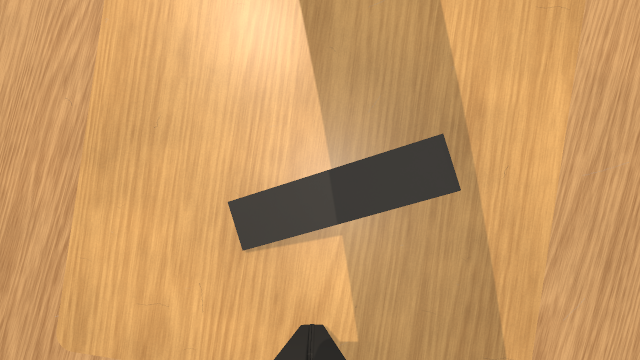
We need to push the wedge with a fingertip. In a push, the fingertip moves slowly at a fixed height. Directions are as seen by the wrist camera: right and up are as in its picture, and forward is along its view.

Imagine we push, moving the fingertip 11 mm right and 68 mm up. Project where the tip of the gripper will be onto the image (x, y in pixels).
(337, 183)

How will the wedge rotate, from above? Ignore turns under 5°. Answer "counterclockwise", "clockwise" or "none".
clockwise

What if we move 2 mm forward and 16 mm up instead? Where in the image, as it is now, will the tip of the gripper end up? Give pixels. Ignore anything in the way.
(312, 294)

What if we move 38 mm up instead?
(312, 246)

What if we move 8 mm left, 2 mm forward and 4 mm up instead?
(295, 319)

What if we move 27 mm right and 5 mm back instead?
(373, 335)
